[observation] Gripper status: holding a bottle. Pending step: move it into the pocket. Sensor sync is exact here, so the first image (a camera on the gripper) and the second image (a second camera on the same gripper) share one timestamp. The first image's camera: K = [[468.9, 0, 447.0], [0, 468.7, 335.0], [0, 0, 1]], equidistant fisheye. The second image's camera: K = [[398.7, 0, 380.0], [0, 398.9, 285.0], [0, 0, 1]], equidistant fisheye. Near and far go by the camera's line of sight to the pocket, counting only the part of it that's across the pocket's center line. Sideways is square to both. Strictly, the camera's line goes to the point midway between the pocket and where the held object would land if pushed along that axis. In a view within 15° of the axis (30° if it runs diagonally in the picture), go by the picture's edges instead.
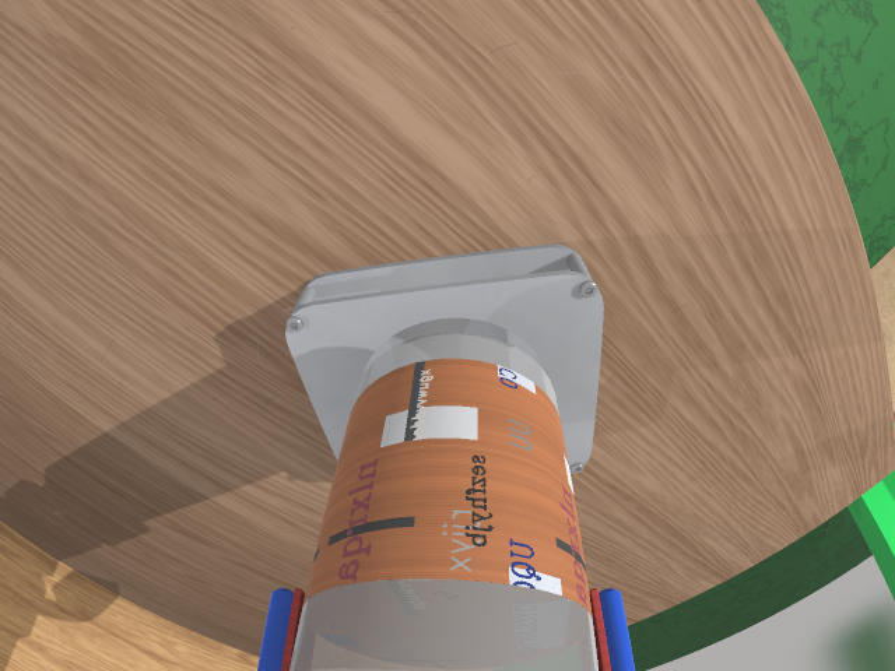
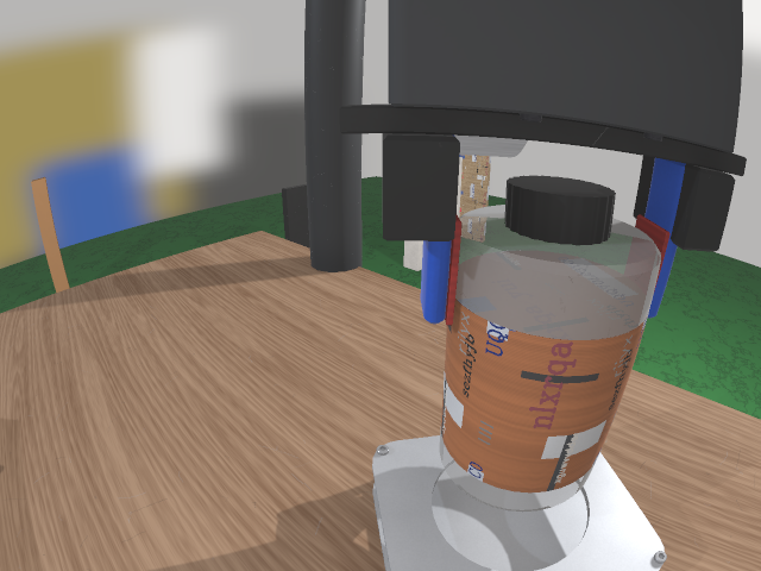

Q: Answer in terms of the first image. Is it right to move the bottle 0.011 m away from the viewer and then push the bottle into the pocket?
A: Not yet. Tilt the bottle's back end 2° to the right, pivoting on its leading end. Then make that move, and guide it straight in.
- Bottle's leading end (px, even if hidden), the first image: [455, 410]
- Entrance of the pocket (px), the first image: [454, 396]
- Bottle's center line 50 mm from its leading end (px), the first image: [449, 558]
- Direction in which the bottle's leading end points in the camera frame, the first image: [0.04, -0.58, 0.82]
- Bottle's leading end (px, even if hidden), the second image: [516, 450]
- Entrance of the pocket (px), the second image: [513, 500]
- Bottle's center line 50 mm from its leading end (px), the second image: [541, 341]
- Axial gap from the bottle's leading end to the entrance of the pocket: 0.018 m
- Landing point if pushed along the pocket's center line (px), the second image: [507, 479]
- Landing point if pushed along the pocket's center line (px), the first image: [455, 371]
